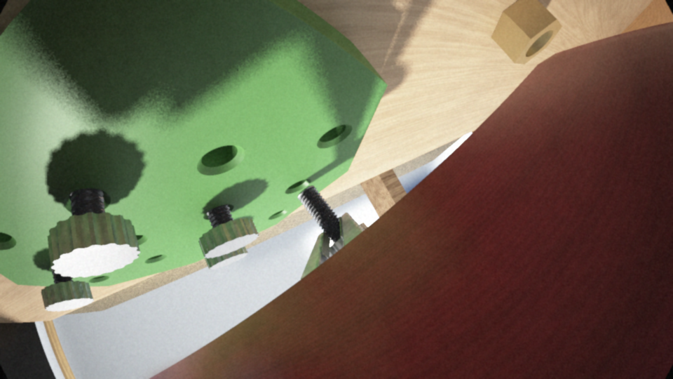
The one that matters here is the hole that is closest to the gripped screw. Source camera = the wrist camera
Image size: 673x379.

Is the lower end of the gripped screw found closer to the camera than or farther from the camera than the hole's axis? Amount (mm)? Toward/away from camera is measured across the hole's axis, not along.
Farther, 0.8 mm
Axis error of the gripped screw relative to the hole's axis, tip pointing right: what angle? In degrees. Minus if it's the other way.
-10.2
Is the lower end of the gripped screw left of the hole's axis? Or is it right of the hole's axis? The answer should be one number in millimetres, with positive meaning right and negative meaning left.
2.1
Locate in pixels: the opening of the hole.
x=298, y=186
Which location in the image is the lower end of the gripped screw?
x=305, y=191
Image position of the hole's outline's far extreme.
x=299, y=189
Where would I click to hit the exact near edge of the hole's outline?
x=296, y=183
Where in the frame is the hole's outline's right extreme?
x=308, y=181
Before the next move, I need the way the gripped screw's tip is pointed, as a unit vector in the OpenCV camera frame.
[-0.61, -0.75, 0.24]
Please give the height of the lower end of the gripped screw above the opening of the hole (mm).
3.6 mm
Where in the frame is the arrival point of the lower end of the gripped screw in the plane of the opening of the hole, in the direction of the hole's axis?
x=302, y=185
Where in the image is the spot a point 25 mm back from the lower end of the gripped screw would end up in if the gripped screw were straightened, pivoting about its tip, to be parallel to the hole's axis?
x=330, y=239
